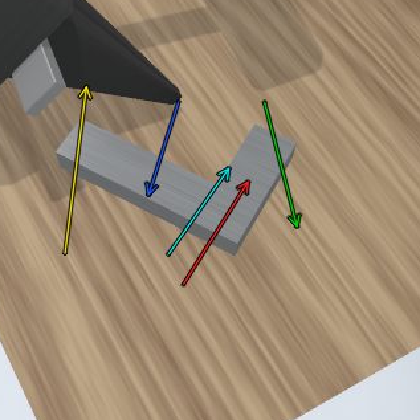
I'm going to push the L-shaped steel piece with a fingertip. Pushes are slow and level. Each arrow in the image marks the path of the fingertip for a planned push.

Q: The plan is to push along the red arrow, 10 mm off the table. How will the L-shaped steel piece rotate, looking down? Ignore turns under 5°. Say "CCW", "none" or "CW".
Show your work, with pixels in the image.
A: The push goes from [183, 284] to [248, 181].
In the image, it goes mostly up.
The center of mass is at [184, 181].
The push's line passes right of the center of mass.
Pushing up, right of the center of mass, turns it counterclockwise.
Answer: CCW
